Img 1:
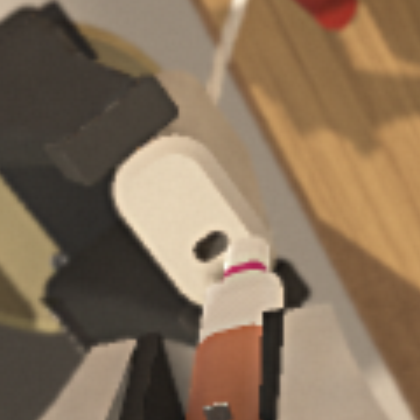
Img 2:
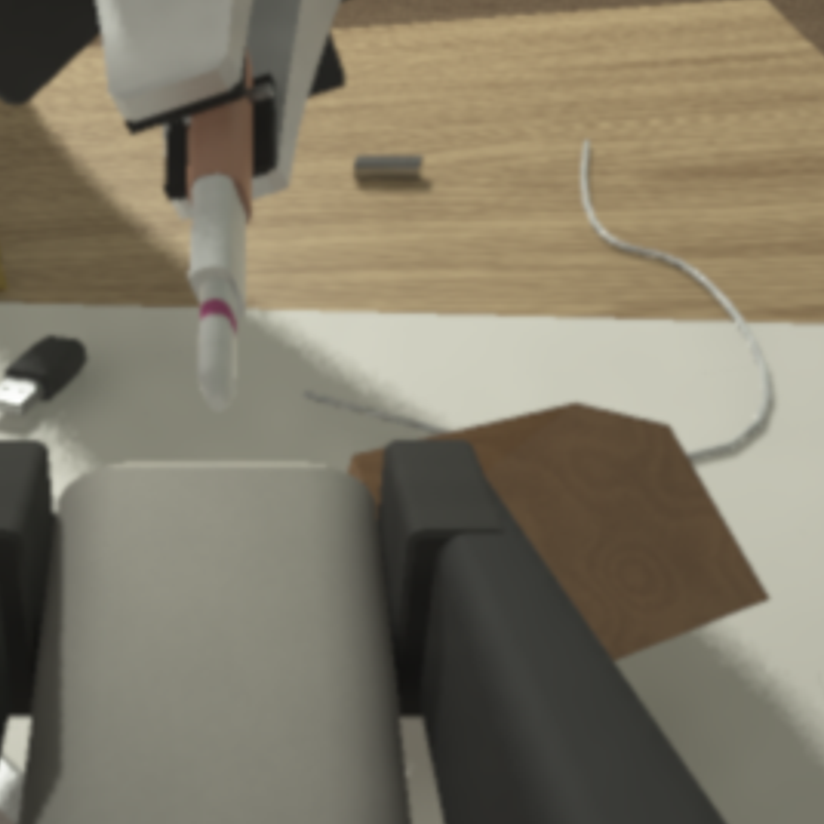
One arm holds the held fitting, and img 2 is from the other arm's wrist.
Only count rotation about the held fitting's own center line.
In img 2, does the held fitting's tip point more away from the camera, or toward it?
toward
